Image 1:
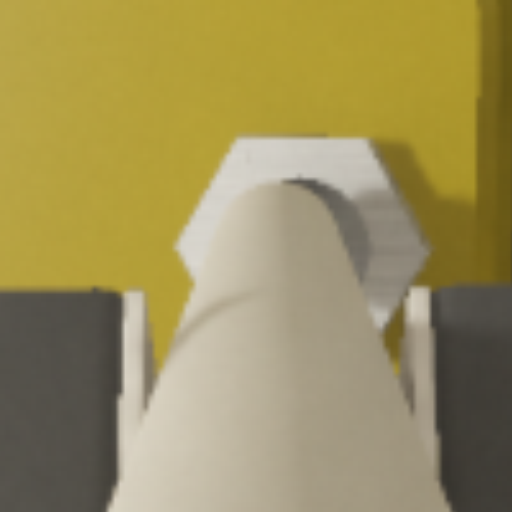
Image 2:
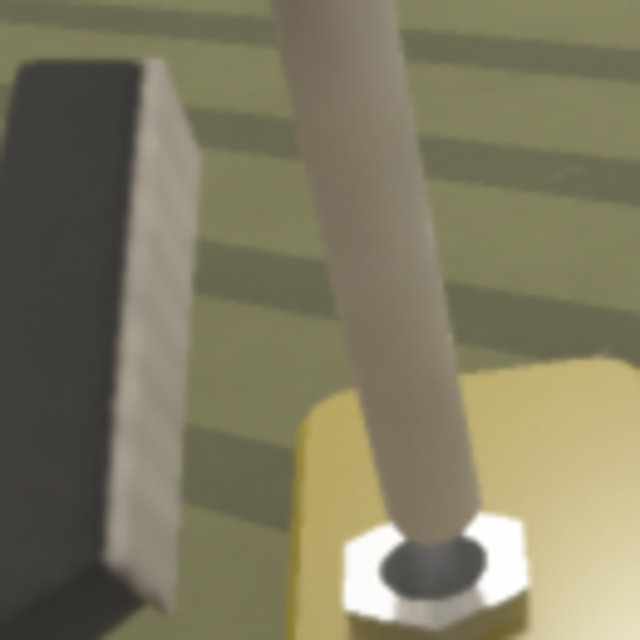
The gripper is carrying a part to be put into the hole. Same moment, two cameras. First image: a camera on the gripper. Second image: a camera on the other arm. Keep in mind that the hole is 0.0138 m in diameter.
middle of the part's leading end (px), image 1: [276, 243]
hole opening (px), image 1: [299, 249]
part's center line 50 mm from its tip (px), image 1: [277, 314]
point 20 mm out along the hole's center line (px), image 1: [251, 268]
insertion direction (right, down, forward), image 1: [0.19, -0.15, 0.97]
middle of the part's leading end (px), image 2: [434, 506]
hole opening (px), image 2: [433, 565]
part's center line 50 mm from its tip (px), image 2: [365, 174]
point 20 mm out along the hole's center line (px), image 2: [408, 428]
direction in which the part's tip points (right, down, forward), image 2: [0.08, 0.79, 0.60]
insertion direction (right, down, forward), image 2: [0.10, 0.90, 0.42]
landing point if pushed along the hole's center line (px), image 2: [444, 561]
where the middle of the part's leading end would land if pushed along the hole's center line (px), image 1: [295, 236]
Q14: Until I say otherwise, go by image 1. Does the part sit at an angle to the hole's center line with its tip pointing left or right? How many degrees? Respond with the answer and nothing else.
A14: left, 12.6°
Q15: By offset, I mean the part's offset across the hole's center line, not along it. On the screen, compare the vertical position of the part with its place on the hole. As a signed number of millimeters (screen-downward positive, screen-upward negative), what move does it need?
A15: +1 mm
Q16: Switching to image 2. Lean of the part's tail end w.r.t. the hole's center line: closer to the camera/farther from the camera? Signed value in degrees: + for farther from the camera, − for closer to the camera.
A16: -12.5
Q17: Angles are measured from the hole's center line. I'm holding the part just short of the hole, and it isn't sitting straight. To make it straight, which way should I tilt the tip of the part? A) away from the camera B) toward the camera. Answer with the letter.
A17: B
